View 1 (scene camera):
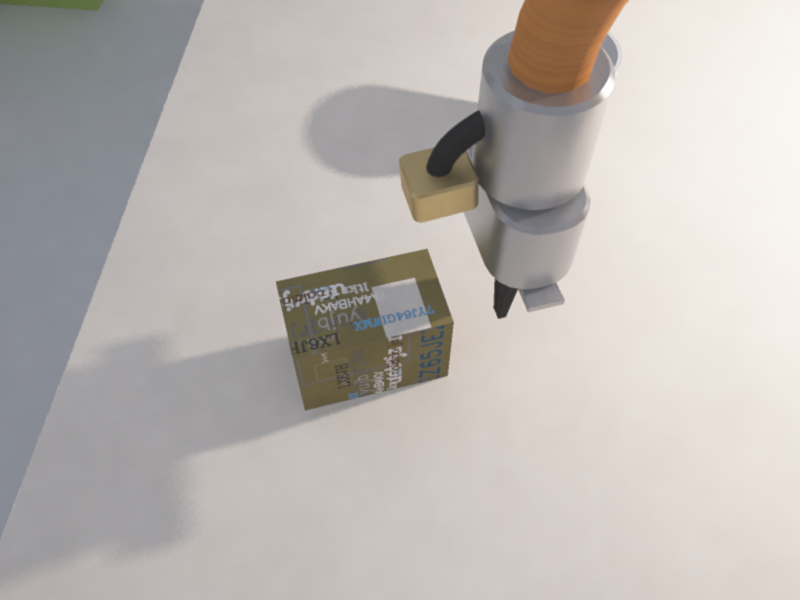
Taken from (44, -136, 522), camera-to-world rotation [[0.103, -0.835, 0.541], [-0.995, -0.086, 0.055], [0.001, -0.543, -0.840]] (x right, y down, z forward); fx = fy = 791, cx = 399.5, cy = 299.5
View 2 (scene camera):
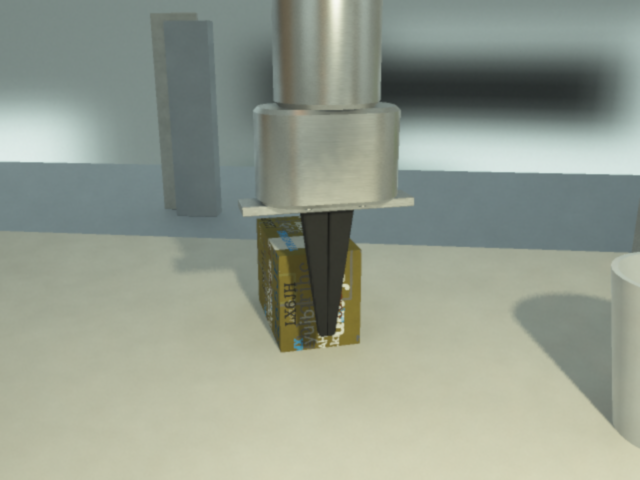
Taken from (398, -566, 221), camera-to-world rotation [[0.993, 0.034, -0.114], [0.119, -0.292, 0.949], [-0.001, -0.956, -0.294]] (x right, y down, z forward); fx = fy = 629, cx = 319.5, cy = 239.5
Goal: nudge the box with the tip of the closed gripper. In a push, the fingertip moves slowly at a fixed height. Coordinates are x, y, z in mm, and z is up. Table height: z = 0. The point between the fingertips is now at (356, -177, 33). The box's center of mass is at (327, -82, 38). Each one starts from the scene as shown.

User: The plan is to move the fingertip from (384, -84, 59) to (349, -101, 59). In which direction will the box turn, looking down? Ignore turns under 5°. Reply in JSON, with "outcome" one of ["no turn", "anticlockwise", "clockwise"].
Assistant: {"outcome": "clockwise"}

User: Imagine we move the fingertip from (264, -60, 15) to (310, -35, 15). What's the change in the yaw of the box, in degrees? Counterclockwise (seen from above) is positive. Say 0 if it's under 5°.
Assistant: -32

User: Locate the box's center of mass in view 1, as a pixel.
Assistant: (365, 330)

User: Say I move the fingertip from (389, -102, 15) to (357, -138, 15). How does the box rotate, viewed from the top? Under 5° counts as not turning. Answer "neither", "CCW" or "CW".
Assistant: CW

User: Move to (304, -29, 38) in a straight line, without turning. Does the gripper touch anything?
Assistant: Yes.

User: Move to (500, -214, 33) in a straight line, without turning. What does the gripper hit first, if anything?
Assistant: Nothing
